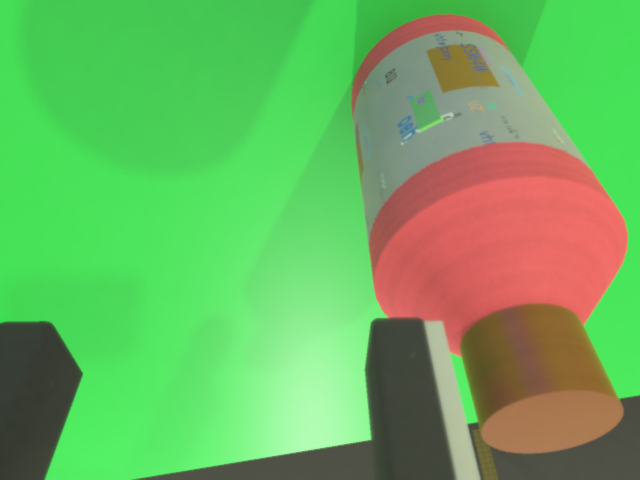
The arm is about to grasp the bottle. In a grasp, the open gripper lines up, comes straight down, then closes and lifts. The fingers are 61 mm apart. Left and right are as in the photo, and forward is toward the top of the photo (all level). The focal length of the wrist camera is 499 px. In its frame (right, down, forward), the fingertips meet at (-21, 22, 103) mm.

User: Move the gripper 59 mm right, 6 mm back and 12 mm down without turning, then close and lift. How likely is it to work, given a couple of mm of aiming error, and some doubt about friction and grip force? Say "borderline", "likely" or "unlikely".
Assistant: likely

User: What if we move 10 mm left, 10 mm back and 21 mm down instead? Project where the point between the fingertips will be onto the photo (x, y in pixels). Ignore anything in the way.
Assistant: (194, 299)

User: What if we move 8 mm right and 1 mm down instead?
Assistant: (257, 344)

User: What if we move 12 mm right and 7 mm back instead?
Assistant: (279, 365)

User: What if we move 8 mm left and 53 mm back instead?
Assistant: (216, 455)

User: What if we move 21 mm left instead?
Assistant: (116, 349)

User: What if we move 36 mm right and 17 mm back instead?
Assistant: (387, 386)

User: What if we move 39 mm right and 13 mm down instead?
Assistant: (400, 295)

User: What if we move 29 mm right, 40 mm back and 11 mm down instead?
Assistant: (347, 395)
